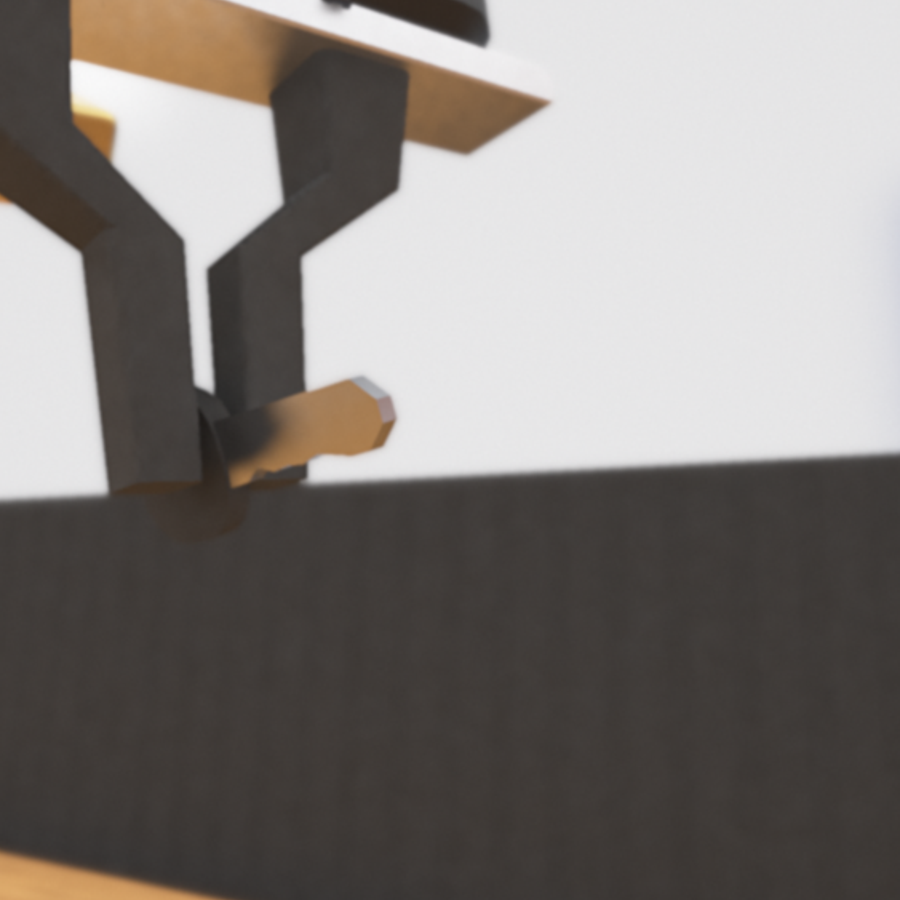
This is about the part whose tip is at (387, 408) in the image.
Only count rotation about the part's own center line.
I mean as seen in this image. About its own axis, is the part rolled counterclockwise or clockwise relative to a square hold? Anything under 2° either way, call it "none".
Counterclockwise
